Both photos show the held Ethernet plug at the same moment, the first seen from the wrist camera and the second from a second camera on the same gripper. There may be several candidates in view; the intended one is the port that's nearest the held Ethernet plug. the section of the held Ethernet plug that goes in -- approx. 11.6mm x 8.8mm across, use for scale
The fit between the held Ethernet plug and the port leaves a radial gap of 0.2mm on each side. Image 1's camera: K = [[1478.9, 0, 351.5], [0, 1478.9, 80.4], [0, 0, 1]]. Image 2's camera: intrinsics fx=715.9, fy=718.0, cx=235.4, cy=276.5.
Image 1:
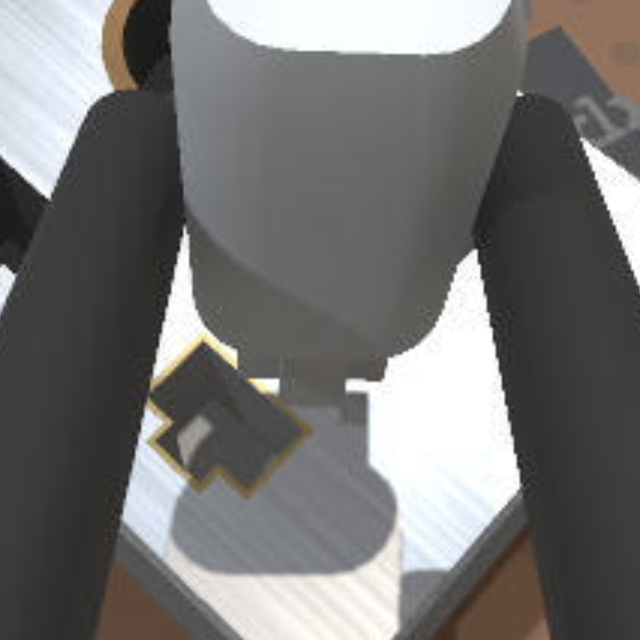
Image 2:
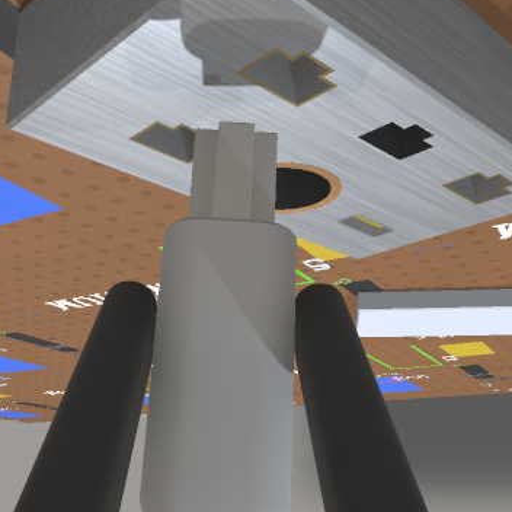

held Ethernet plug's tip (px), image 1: (311, 340)
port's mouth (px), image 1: (224, 413)
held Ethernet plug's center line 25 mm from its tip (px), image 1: (325, 216)
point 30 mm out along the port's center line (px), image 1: (202, 269)
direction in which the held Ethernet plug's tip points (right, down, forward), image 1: [-0.06, 0.48, 0.87]
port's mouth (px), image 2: (287, 79)
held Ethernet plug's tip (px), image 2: (236, 142)
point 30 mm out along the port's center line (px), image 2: (289, 276)
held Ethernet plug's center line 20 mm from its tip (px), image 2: (228, 270)
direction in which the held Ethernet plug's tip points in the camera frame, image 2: [0.05, -0.94, 0.34]
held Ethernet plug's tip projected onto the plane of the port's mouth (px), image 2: (237, 91)
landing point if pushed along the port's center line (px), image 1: (310, 376)
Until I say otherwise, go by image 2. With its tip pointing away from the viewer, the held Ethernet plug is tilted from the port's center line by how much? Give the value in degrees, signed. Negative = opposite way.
2
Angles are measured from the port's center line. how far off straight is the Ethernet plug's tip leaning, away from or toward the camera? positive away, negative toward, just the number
+2°
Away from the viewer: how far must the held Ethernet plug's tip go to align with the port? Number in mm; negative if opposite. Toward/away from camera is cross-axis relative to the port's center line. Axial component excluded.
-3
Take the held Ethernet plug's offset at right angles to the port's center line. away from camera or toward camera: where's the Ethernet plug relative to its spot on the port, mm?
away from camera, 3 mm
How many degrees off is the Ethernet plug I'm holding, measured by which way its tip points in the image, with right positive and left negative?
2°
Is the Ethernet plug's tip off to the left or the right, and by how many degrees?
The right, 2°
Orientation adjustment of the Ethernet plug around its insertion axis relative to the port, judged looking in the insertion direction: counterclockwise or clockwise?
clockwise
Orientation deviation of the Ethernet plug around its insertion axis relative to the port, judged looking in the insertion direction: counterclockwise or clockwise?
counterclockwise
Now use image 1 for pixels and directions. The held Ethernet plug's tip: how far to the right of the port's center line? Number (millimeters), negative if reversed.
8
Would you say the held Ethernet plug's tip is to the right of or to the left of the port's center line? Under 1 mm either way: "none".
right
